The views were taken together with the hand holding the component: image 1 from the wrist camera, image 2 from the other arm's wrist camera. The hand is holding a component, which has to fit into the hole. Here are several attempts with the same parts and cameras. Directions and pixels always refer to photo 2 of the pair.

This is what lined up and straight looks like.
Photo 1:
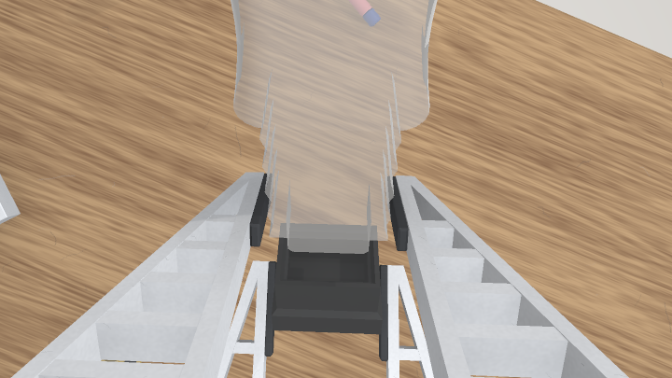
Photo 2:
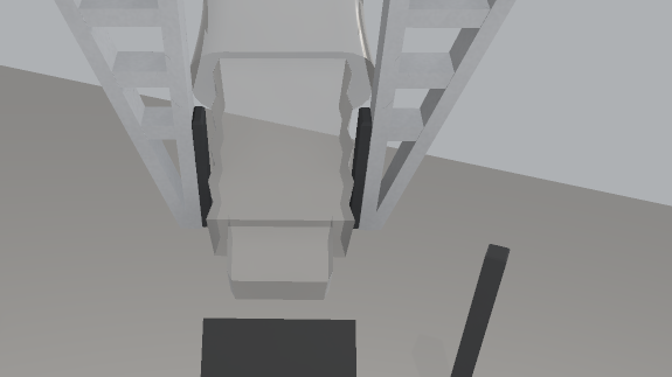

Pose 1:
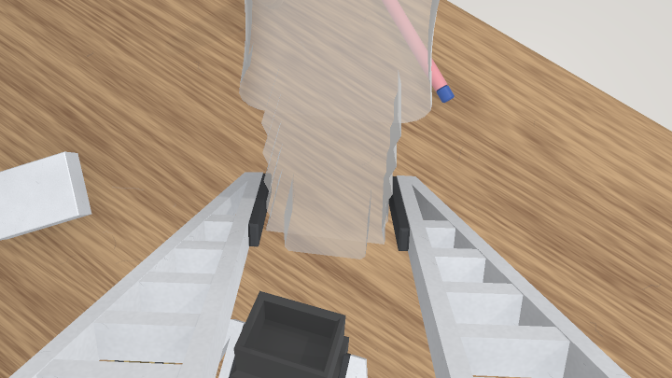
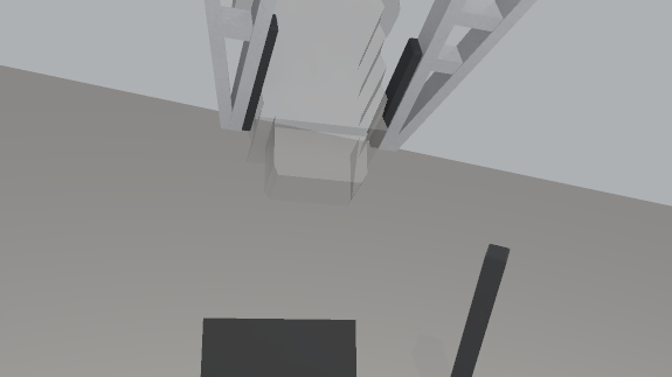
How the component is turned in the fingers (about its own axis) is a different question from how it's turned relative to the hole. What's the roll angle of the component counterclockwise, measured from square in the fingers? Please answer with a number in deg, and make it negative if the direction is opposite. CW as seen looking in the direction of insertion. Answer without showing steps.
-5

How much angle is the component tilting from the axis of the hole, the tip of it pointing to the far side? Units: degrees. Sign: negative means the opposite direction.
-1
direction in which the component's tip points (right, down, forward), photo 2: [-0.02, 0.96, -0.30]

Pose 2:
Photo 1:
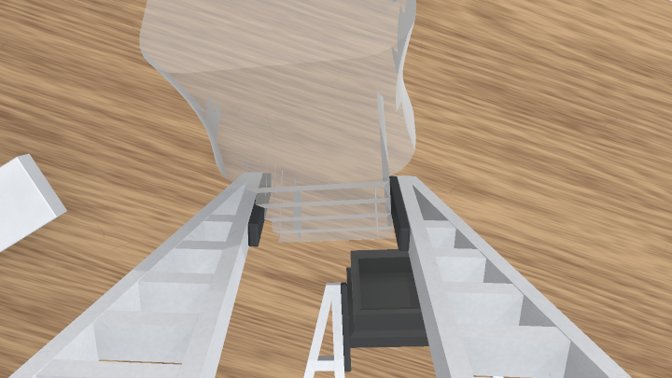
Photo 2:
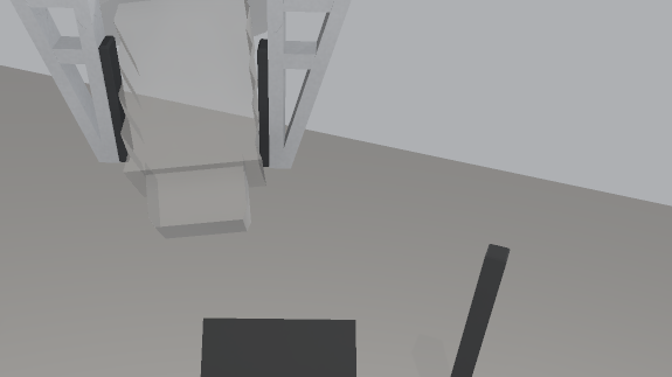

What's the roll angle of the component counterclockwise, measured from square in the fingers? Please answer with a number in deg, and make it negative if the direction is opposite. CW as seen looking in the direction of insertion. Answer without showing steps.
1

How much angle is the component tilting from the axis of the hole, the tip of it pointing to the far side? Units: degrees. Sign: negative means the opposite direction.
10
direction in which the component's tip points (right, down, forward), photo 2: [0.08, 0.99, -0.10]

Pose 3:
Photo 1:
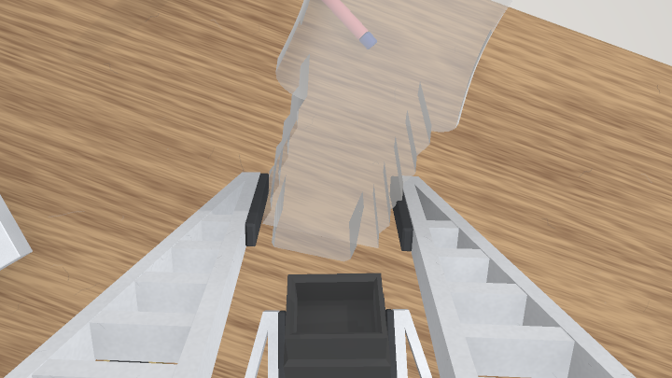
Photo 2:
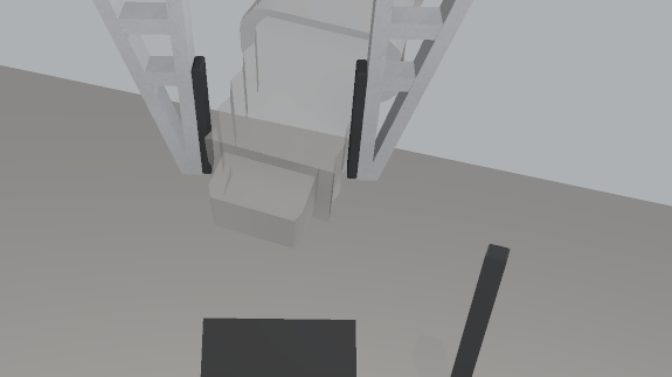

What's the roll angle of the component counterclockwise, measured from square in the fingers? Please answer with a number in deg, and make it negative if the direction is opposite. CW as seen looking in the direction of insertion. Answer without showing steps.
1

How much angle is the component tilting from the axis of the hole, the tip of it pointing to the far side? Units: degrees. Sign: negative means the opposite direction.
-6
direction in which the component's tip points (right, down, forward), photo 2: [-0.33, 0.87, -0.36]

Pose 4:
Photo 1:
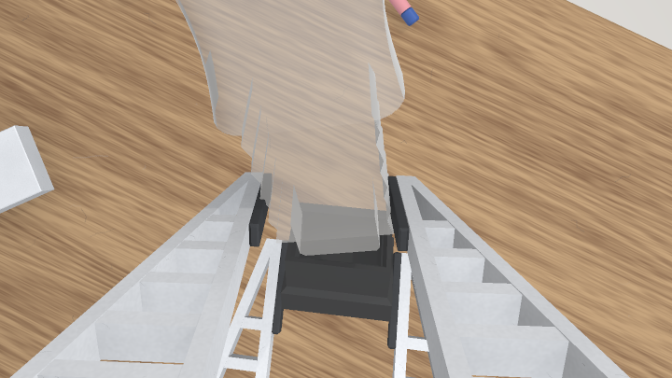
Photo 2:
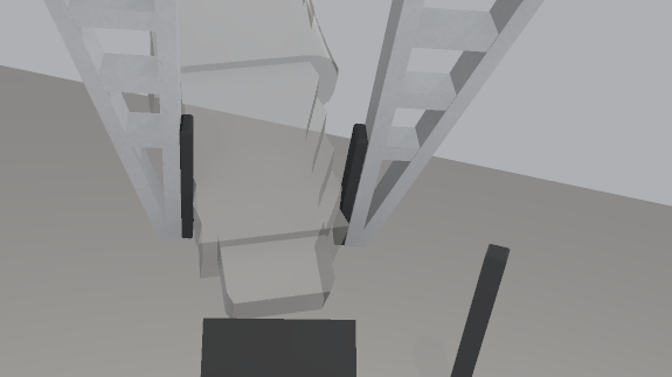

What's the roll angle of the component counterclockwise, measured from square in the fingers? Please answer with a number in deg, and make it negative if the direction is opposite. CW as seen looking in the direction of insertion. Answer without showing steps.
0

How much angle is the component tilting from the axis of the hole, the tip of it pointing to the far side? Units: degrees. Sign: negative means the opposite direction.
1
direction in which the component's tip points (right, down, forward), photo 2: [0.15, 0.95, -0.26]

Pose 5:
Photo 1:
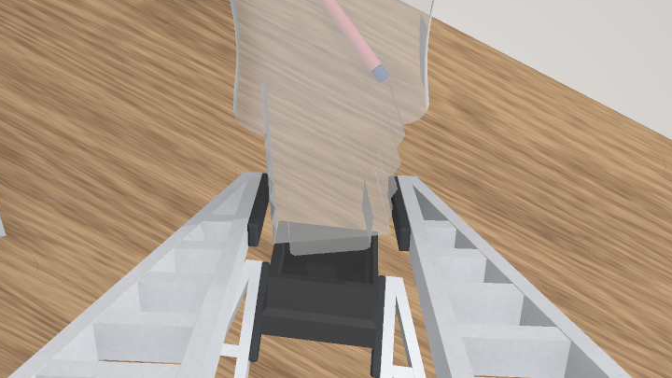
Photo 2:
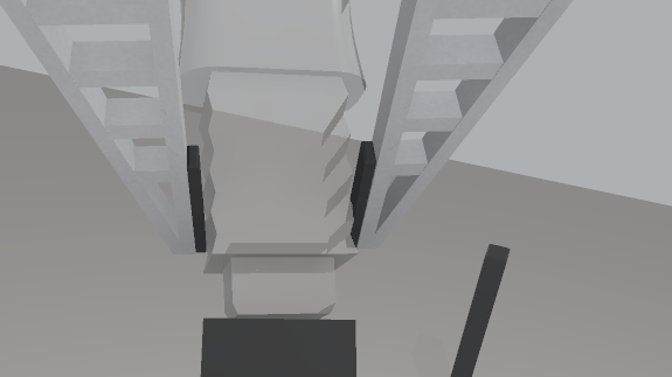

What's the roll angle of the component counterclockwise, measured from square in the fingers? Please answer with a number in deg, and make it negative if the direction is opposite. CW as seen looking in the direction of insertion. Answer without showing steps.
8

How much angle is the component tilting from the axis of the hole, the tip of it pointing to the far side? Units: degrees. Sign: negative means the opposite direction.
9
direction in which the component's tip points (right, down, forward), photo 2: [0.04, 0.99, -0.13]
